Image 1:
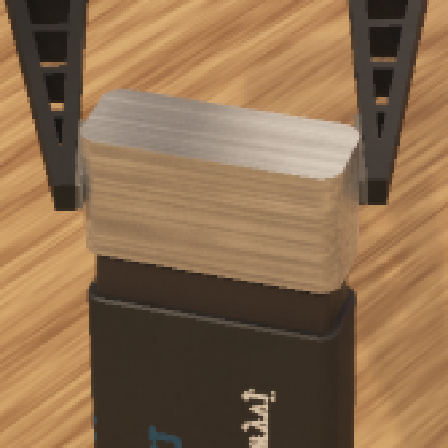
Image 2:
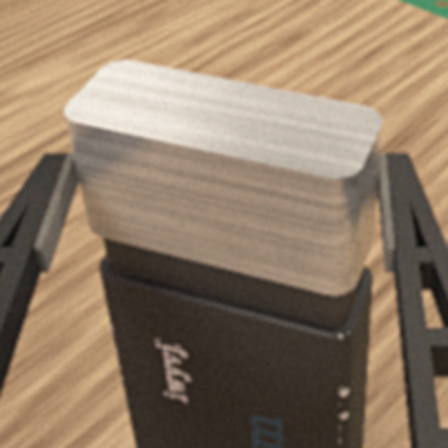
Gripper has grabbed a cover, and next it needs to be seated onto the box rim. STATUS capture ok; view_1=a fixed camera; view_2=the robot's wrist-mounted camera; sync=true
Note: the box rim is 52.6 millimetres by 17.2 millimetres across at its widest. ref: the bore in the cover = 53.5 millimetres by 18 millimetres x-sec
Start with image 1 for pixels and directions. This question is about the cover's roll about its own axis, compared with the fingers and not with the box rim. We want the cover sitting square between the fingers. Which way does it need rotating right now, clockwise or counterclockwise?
It needs rotating counterclockwise, by 18.5°.
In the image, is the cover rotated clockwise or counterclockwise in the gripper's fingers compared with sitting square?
clockwise
